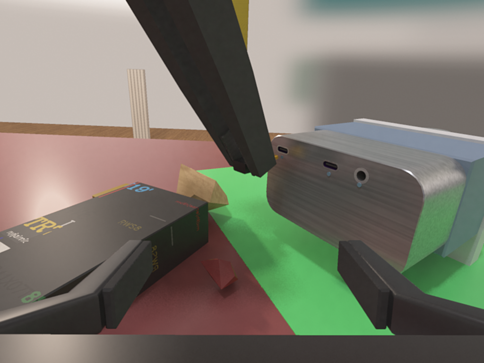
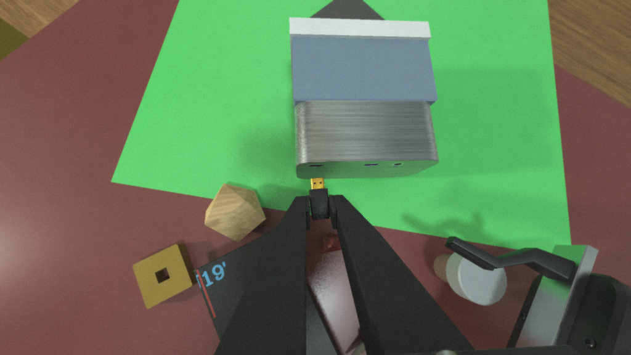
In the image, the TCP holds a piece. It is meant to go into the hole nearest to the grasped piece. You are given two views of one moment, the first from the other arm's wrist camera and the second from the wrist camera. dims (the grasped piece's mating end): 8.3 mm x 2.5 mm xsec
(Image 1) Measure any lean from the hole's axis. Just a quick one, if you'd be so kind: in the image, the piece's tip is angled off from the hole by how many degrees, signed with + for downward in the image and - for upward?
-6.1°
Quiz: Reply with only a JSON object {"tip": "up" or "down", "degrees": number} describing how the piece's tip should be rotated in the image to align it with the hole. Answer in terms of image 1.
{"tip": "down", "degrees": 6.1}
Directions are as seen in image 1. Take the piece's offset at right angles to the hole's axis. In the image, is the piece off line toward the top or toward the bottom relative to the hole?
Toward the bottom
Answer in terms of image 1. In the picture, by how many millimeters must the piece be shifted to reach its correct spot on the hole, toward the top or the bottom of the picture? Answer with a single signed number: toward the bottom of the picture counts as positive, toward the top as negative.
-2.6 mm
